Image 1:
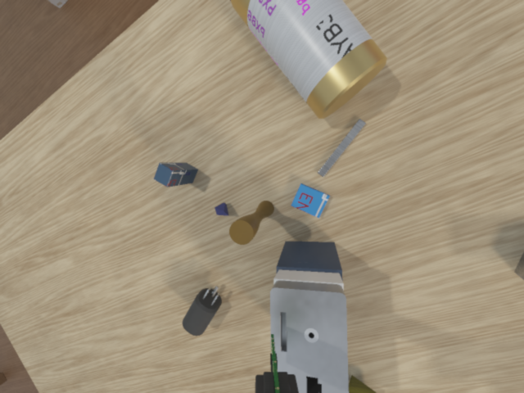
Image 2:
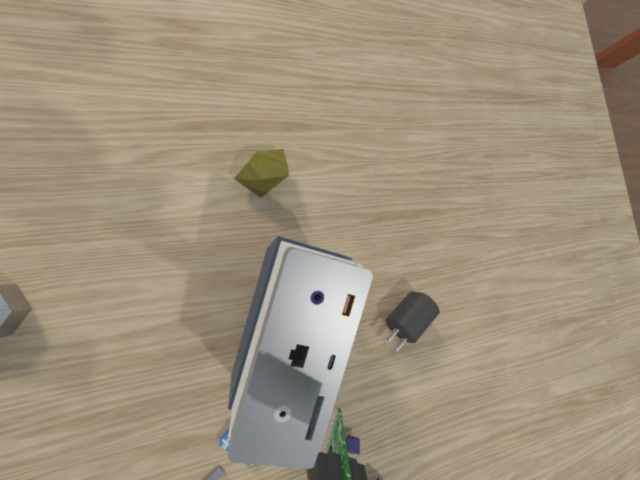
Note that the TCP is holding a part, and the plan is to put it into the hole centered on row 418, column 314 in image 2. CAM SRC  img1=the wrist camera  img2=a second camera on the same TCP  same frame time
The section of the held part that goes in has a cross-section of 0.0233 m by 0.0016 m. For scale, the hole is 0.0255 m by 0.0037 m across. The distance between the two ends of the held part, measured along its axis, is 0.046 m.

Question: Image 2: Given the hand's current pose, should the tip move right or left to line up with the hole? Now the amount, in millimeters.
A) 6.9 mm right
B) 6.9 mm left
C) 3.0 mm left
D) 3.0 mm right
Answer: B
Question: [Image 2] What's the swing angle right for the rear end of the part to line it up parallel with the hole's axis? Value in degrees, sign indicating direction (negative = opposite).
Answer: 11
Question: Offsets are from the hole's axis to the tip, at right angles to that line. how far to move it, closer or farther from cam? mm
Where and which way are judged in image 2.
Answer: farther, 1.7 mm
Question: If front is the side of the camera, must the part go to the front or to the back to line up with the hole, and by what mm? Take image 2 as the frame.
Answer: To the back, 1.7 mm.
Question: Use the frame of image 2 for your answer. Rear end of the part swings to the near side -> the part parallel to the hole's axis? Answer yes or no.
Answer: no
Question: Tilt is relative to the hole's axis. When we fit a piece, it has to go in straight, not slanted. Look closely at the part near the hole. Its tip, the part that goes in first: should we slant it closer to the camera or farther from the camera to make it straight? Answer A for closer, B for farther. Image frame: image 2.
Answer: A
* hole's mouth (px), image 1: [283, 331]
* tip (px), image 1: [272, 352]
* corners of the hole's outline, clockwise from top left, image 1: [280, 312], [286, 312], [286, 351], [281, 350]
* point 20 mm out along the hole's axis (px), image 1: [278, 350]
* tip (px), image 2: [332, 430]
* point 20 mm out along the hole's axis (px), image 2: [323, 448]
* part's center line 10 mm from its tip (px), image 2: [334, 445]
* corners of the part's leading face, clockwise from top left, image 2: [337, 407], [340, 408], [327, 453], [324, 452]
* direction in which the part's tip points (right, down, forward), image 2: [0.00, 0.01, 1.00]
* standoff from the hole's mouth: 14.8 mm
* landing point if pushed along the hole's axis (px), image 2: [325, 410]
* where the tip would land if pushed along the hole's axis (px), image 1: [276, 338]
